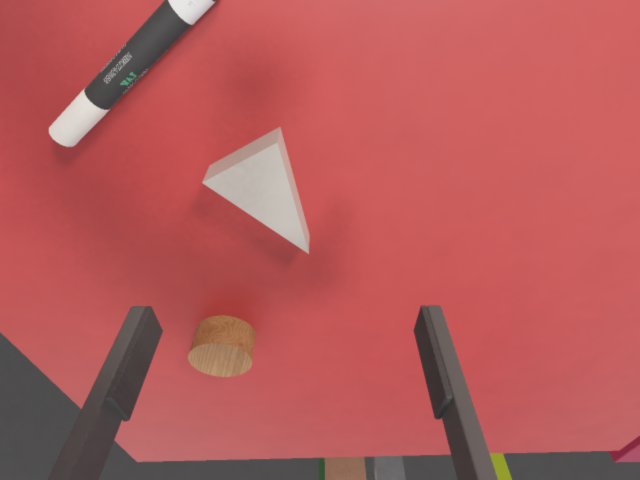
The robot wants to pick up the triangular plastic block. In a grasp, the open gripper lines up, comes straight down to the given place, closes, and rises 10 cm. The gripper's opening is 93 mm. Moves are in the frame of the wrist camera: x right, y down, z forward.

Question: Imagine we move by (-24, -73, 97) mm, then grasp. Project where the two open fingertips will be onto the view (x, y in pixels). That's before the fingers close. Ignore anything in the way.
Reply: (188, 168) and (336, 169)

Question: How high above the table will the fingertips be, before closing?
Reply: 29 mm

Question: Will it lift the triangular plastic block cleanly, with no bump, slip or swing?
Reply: No.
